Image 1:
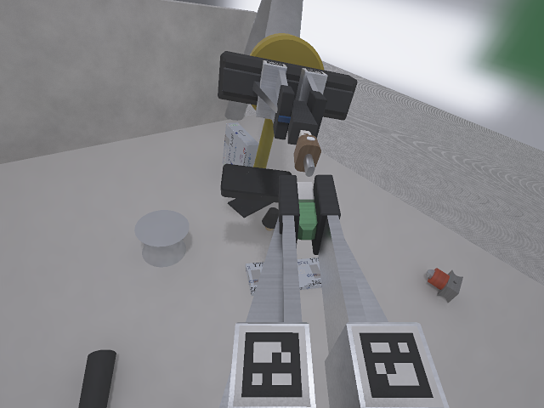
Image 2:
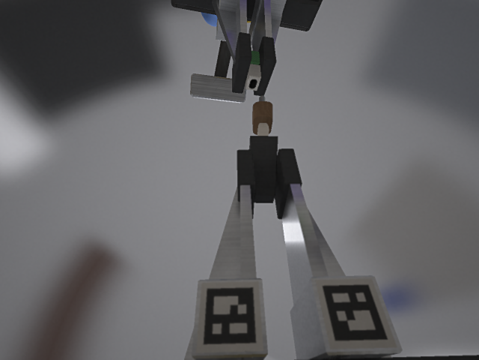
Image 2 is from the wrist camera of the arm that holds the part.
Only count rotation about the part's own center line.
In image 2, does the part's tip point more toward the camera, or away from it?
away
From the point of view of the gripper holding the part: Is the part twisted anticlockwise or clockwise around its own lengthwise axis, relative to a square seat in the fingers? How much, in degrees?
0°
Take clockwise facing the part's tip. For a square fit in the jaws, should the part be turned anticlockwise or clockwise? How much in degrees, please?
0°
